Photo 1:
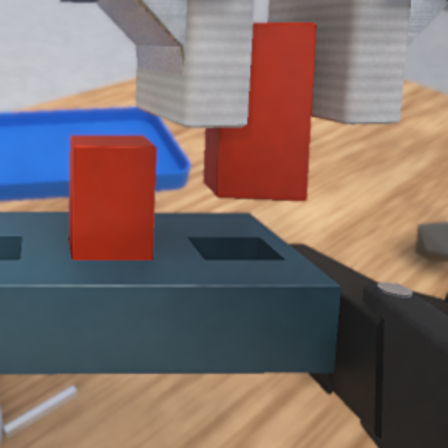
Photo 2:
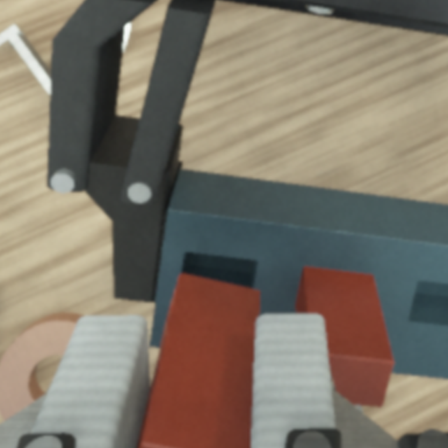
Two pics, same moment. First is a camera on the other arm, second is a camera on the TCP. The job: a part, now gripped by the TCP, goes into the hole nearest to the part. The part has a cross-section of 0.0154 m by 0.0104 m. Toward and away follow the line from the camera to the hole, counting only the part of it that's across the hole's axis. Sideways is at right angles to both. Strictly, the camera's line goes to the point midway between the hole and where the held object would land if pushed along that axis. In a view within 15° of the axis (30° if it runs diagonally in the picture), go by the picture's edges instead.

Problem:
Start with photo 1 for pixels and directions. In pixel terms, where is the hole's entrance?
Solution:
[233, 247]
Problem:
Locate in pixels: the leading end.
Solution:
[251, 192]
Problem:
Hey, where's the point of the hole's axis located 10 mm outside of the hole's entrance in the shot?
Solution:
[236, 199]
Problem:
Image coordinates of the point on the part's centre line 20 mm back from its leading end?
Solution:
[256, 84]
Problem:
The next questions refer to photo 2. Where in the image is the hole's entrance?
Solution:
[217, 277]
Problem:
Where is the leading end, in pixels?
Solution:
[213, 302]
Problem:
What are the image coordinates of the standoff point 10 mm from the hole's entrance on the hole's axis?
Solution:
[213, 314]
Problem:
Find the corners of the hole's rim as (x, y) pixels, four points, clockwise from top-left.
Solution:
[184, 251], [258, 260], [250, 302], [177, 294]
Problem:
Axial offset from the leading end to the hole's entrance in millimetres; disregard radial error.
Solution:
13.3 mm
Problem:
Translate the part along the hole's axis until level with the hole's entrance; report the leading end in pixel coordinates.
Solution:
[220, 254]
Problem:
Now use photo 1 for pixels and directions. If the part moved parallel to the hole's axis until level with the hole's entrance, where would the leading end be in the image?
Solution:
[247, 260]
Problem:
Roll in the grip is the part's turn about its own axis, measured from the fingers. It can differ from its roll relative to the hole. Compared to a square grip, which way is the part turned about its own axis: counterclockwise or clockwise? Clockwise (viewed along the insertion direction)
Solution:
clockwise
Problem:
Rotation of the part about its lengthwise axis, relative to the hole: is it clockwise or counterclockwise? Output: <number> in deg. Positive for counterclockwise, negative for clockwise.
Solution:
-7
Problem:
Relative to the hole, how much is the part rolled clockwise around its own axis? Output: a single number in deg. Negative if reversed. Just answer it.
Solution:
7
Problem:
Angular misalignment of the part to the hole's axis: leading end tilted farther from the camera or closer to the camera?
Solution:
closer
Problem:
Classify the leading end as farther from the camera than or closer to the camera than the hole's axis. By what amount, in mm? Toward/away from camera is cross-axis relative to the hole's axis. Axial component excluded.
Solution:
4.9 mm closer
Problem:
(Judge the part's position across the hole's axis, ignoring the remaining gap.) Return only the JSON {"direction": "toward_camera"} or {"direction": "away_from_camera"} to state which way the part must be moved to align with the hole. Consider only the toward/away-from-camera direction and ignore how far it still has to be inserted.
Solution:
{"direction": "away_from_camera"}
